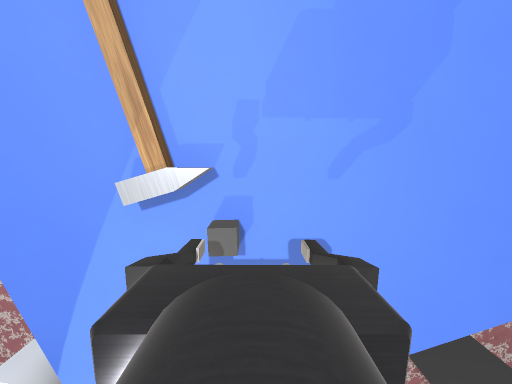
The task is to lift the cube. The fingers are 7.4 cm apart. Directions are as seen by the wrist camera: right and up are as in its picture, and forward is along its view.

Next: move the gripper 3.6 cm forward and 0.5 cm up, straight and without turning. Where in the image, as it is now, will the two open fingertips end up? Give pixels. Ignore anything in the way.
[214, 230] and [292, 230]

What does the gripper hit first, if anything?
The cube

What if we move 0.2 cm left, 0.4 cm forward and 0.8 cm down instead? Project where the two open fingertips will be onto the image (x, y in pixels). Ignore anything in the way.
[203, 254] and [297, 254]

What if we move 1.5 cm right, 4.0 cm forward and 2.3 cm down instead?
[230, 258] and [307, 258]

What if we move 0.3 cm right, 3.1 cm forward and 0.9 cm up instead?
[216, 226] and [297, 227]

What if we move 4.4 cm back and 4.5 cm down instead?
[185, 346] and [318, 346]

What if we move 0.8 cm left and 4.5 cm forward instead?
[208, 233] and [283, 233]

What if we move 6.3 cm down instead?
[205, 327] and [300, 327]

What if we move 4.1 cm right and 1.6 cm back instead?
[258, 251] and [364, 251]

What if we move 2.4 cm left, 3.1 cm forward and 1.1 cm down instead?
[187, 249] and [267, 249]
